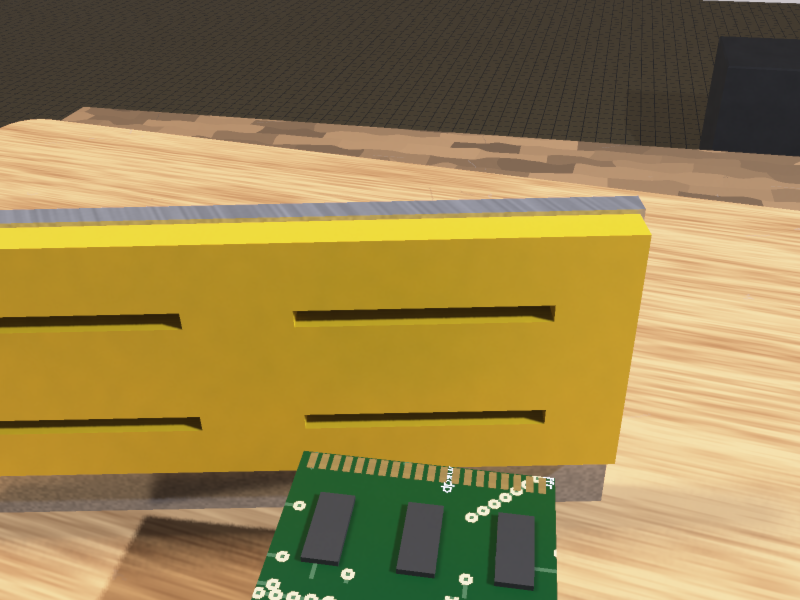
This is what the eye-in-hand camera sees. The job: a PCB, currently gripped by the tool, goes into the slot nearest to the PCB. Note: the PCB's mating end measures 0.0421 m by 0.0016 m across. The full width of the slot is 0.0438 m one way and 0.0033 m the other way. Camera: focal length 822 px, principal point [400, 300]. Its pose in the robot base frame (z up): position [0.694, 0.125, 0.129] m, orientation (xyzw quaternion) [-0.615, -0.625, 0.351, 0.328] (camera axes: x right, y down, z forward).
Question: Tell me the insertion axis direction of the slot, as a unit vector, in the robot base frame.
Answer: [-1.00, -0.03, 0.00]
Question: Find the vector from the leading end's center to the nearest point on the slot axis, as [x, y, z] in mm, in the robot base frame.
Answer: [0.0, 0.0, -1.4]
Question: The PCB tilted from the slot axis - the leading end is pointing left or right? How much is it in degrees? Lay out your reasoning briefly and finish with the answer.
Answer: Leading end at [427, 466]
20 mm back along its center line: [411, 561]
If it were straight, that would be at [431, 563]
The difference has a component of 20.1 px left
At about 6.81 px/mm, that's 20.1 / 6.81 = 3.0 mm
Its back end leans asin(3.0 / 20) = 9° that way, so its leading end points right
So: Right, 9°
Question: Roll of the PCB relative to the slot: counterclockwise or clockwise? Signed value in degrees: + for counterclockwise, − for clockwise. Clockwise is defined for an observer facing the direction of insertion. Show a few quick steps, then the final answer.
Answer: Across its leading end, its midline runs from [305, 453] to [553, 480]
Matched to the slot, that would run from [305, 456] to [553, 477]
So it's rolled about 2° clockwise
So: -2
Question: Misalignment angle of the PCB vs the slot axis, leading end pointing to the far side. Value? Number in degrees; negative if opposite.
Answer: 1
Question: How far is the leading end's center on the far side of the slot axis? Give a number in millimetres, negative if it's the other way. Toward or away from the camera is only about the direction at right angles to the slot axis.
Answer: -1.4
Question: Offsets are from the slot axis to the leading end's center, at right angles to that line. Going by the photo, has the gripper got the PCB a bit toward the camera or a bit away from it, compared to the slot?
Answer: A bit toward the camera, 1.4 mm.
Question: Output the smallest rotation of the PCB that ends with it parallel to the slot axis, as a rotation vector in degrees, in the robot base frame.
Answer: [0, 1, 8]
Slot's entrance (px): [424, 419]
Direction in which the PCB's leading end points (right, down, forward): [0.14, -0.53, 0.84]
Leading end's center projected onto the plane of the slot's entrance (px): [424, 413]
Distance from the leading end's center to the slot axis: 1.4 mm
